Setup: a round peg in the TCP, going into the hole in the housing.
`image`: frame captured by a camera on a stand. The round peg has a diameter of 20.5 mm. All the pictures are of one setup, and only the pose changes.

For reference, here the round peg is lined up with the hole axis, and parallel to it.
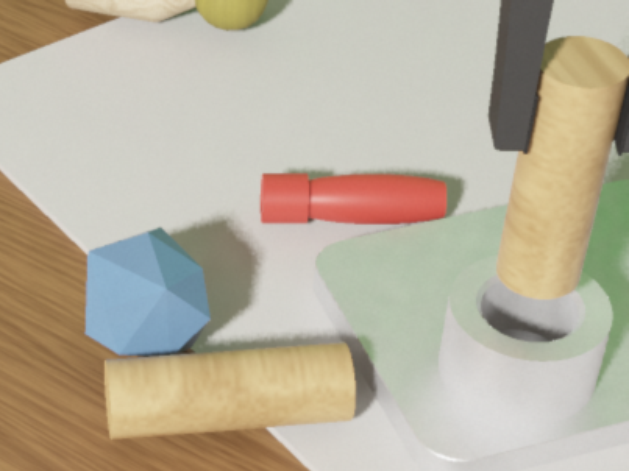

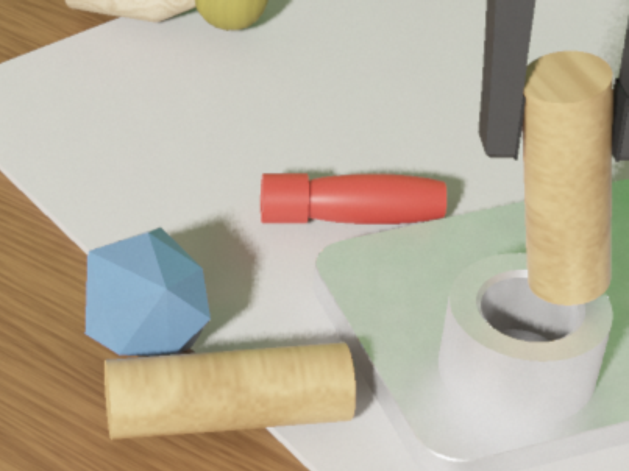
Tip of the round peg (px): (568, 278)
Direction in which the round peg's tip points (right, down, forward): [0.19, 0.71, 0.68]

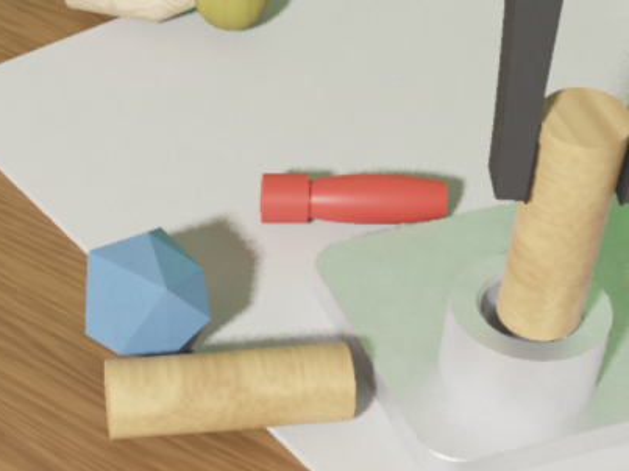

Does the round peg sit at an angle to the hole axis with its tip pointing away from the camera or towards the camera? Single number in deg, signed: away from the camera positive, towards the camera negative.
4
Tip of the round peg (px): (538, 309)
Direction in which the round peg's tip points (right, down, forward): [0.02, 0.66, 0.75]
